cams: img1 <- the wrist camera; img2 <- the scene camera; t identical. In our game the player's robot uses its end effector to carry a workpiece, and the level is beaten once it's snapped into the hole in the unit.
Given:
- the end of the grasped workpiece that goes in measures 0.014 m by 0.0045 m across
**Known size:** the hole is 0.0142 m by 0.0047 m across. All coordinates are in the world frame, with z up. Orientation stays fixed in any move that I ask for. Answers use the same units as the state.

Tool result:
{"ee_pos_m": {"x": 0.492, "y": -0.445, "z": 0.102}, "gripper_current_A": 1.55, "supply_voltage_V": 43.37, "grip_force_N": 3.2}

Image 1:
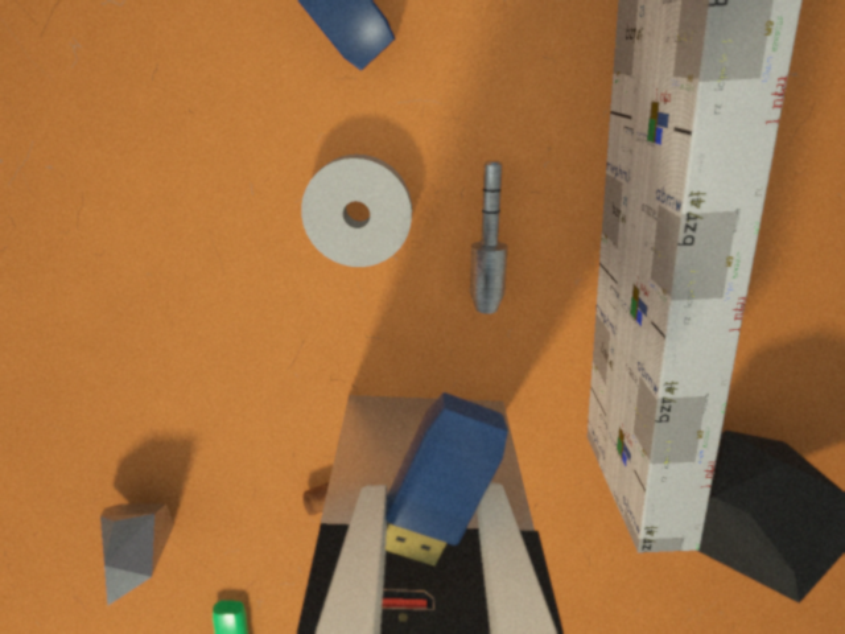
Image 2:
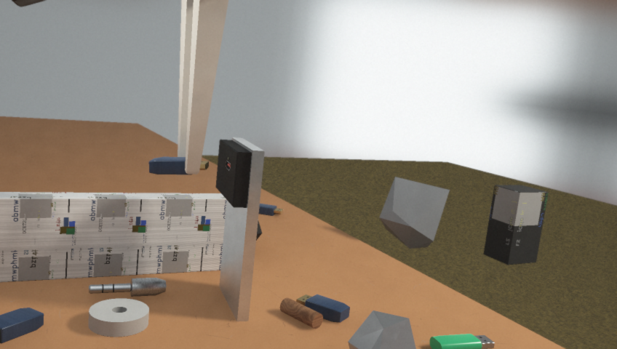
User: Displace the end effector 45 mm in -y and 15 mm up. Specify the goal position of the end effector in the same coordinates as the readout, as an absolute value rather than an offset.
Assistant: {"x": 0.492, "y": -0.490, "z": 0.117}

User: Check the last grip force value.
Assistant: 3.2 N
